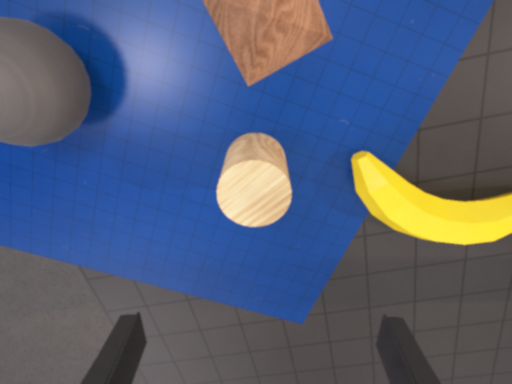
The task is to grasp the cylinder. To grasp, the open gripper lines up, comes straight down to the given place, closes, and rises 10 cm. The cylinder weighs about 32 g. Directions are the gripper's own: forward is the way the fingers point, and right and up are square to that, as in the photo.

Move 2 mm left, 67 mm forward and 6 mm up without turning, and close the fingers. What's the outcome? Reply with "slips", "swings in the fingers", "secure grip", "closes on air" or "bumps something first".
closes on air

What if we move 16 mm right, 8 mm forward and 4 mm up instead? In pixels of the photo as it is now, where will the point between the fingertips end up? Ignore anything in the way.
(310, 300)

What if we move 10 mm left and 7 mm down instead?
(230, 342)

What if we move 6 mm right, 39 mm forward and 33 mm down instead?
(272, 307)

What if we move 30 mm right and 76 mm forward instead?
(318, 206)

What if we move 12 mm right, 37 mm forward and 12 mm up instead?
(291, 228)

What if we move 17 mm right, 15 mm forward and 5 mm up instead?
(310, 281)

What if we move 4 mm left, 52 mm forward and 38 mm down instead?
(252, 293)
